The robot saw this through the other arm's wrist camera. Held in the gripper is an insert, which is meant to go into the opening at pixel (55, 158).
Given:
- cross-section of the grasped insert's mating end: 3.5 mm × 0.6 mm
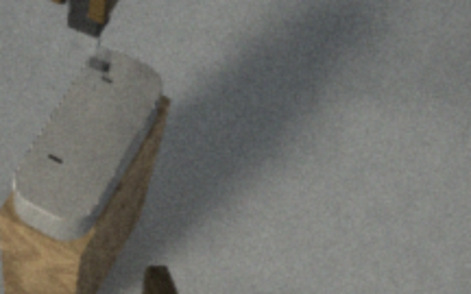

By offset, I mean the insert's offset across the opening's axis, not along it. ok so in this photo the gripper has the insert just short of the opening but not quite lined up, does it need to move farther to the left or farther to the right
farther to the left

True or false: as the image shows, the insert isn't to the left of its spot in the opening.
True

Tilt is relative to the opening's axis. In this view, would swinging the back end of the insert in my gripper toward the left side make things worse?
Yes

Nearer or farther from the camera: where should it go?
nearer

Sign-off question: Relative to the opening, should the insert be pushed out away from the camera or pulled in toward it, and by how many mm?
In toward the camera, 16 mm

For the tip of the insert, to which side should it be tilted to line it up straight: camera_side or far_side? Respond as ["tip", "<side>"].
["tip", "far_side"]

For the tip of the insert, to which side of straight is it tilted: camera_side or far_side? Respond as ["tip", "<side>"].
["tip", "camera_side"]

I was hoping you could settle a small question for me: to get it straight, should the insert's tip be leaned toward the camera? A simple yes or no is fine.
No
